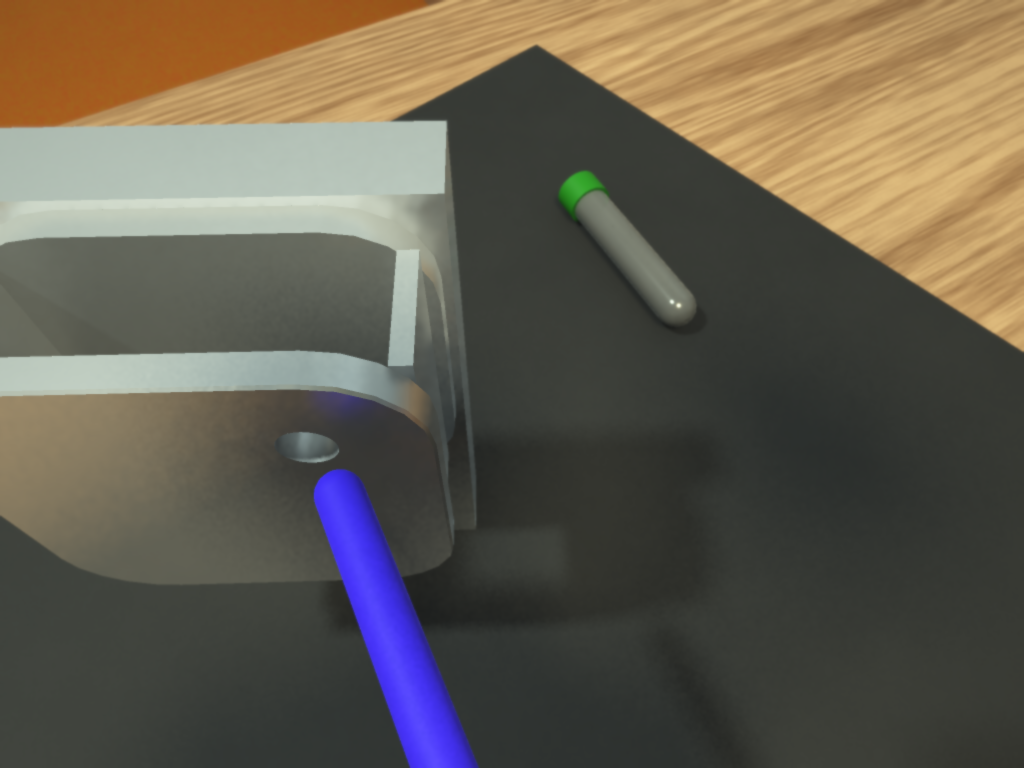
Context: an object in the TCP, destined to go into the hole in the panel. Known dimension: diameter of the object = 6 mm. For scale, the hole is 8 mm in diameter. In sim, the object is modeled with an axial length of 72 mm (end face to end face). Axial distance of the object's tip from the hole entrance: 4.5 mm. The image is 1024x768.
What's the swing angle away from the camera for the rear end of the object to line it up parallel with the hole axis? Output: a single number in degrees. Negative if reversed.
+7
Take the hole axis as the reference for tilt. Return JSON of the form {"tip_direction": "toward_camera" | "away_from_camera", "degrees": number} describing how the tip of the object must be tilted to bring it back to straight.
{"tip_direction": "toward_camera", "degrees": 7}
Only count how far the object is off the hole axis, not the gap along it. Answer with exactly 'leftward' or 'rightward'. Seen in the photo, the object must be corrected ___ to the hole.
leftward
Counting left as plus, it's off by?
-3.4 mm
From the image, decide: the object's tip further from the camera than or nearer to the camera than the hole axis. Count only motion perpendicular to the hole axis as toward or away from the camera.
Nearer
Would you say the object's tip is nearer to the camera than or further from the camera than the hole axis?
Nearer
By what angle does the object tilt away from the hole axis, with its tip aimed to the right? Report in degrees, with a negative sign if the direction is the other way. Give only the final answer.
-23
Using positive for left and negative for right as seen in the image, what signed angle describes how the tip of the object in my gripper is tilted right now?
23°
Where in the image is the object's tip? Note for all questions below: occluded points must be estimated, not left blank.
[332, 474]
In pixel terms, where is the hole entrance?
[306, 447]
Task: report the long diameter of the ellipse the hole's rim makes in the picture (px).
65 px
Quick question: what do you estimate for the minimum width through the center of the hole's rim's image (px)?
29 px
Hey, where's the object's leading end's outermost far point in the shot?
[331, 480]
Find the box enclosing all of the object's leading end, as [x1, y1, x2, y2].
[321, 467, 343, 481]
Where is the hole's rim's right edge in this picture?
[338, 451]
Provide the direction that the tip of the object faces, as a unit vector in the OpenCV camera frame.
[-0.43, -0.75, 0.50]
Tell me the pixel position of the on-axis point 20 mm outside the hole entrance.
[284, 606]
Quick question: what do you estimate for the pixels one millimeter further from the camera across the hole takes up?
3.7
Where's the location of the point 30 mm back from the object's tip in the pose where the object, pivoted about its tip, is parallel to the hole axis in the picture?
[300, 748]
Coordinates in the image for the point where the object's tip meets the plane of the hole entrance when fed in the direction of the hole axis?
[335, 442]
